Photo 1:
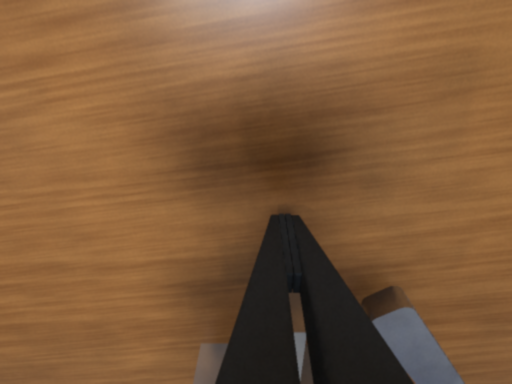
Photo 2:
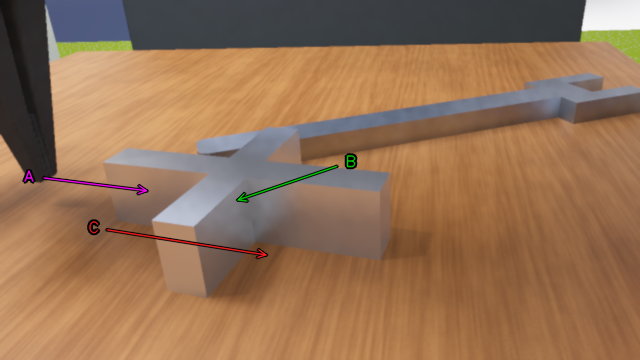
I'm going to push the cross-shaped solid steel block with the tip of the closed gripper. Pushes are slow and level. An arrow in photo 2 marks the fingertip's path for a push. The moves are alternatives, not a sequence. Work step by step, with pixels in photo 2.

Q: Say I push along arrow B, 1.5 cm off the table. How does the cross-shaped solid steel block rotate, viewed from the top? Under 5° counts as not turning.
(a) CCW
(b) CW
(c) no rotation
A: Center of mass: (241, 198)
Path: (336, 166) to (238, 199)
Looking along the push, its line passes 0.1 cm left of the center of mass.
That leaves almost no lever to turn it.
Answer: c

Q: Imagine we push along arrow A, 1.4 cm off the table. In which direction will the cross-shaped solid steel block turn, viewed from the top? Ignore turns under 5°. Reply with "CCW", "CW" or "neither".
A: Center of mass: (241, 198)
Path: (43, 177) to (146, 190)
Looking along the push, its line passes 0.2 cm right of the center of mass.
That leaves almost no lever to turn it.
Answer: neither
